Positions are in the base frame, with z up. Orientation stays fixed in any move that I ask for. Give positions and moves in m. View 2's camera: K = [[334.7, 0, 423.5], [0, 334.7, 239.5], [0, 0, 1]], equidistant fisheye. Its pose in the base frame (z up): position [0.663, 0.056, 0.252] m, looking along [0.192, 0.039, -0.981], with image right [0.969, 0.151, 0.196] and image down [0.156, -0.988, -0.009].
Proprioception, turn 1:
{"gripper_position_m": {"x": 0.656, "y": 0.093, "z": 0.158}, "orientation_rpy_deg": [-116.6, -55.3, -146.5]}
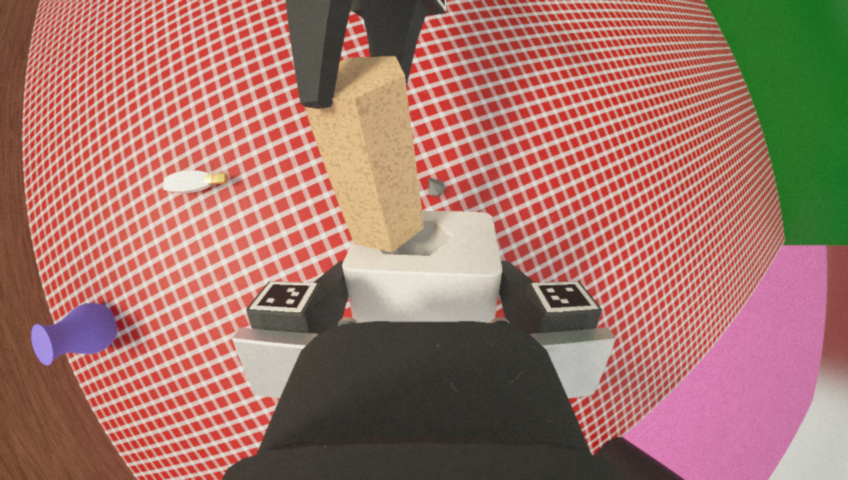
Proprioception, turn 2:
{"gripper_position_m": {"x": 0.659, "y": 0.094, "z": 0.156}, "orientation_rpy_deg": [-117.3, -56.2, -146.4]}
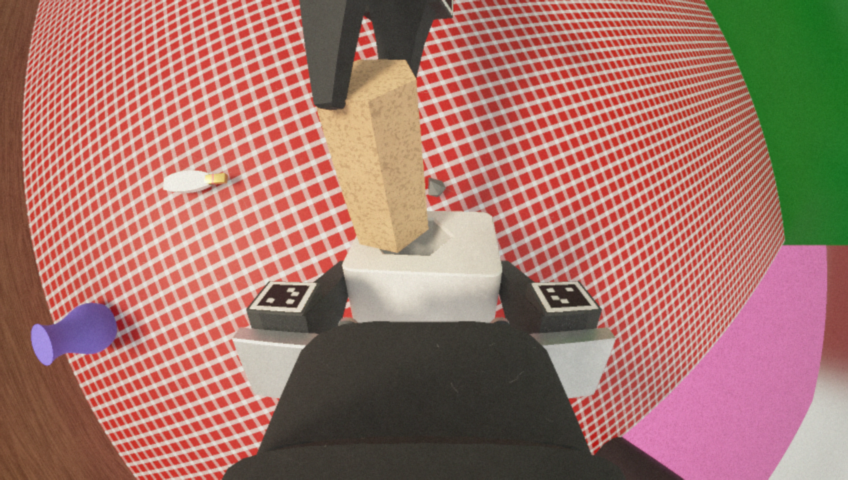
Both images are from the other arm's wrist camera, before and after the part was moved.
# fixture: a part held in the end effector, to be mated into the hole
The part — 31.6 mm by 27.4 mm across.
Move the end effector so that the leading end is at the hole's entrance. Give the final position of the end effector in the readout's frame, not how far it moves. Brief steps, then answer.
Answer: Now at {"x": 0.659, "y": 0.094, "z": 0.156}
Move by {"x": 0.009, "y": -0.004, "z": 0.000}
x: 0.659 + 0.009 = 0.668
y: 0.094 - 0.004 = 0.090
z: 0.156 + 0.000 = 0.156
Final answer: {"x": 0.668, "y": 0.090, "z": 0.156}
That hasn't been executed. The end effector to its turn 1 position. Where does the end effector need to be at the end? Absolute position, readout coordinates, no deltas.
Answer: {"x": 0.656, "y": 0.093, "z": 0.158}
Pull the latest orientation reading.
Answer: [-117.3, -56.2, -146.4]
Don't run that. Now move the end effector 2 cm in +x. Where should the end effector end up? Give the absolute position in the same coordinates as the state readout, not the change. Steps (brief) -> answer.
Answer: Now at {"x": 0.659, "y": 0.094, "z": 0.156}
Move by {"x": 0.020, "y": 0.000, "z": 0.000}
x: 0.659 + 0.020 = 0.679
y: 0.094 + 0.000 = 0.094
z: 0.156 + 0.000 = 0.156
Final answer: {"x": 0.679, "y": 0.094, "z": 0.156}
